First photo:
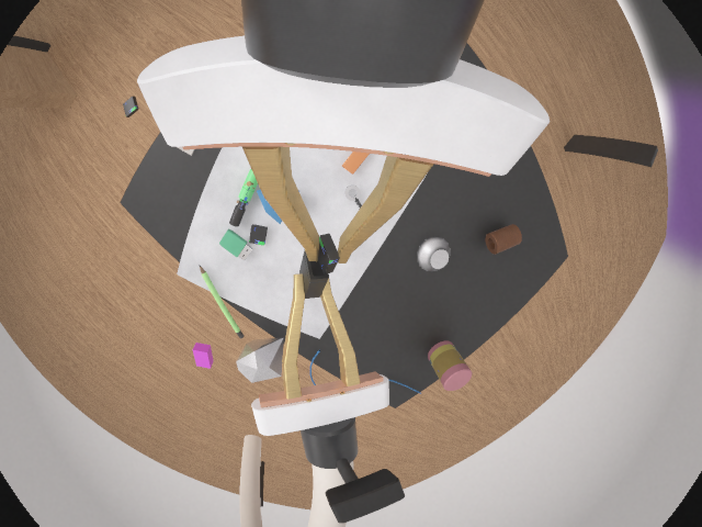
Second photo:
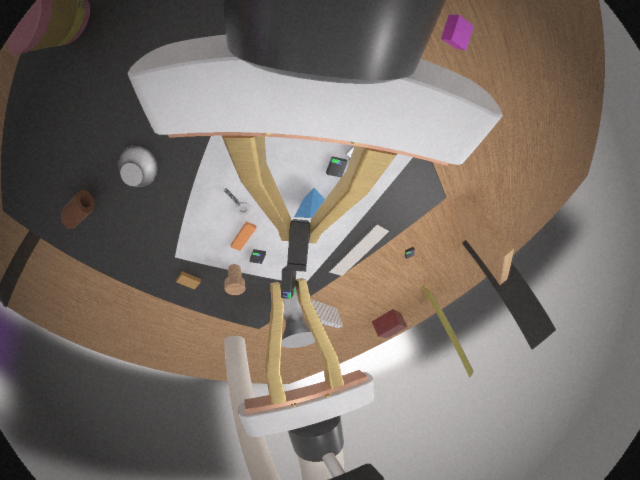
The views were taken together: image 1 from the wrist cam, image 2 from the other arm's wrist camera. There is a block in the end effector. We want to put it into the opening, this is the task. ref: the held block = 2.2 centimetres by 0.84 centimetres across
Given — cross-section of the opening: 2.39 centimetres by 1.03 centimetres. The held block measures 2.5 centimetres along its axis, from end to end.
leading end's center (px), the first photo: (323, 261)
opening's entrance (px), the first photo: (316, 263)
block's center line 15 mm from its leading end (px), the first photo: (327, 252)
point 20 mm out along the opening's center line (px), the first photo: (321, 249)
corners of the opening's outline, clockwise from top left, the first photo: (307, 251), (319, 250), (325, 275), (313, 276)
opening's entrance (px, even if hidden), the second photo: (296, 266)
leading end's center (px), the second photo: (289, 266)
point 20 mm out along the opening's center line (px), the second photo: (294, 288)
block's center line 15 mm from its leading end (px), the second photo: (289, 284)
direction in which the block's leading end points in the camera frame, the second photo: [0.05, -1.00, -0.06]
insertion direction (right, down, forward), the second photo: [0.10, -0.99, -0.13]
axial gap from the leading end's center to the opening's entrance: 1.0 mm
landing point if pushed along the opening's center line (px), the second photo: (289, 265)
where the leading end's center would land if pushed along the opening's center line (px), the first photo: (323, 262)
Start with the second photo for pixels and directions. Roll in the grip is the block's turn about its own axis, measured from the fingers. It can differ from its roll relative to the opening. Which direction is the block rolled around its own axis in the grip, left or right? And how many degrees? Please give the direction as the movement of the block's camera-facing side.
25 deg left
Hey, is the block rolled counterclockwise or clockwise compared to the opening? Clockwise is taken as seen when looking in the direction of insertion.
counterclockwise
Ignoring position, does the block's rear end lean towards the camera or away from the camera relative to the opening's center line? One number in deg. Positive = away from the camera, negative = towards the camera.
-4
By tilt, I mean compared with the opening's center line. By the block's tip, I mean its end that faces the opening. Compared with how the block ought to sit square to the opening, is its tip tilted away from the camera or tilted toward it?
Away from the camera
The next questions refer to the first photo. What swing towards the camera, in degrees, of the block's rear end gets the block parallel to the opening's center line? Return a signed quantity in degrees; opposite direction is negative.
-5
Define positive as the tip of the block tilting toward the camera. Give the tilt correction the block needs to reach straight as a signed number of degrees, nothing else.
5
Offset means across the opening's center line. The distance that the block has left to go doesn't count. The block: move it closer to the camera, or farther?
Closer
